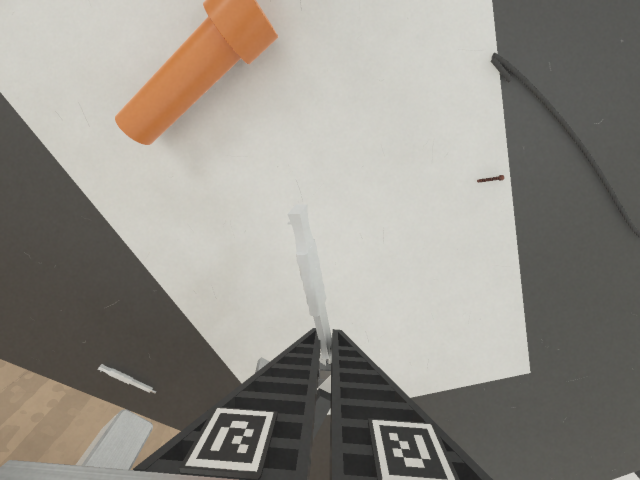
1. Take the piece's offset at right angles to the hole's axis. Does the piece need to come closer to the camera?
No.

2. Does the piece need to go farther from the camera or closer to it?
Farther from the camera, by 3.0 mm.

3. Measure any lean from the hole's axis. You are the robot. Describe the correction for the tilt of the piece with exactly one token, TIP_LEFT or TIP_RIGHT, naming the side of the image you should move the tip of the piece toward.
TIP_LEFT
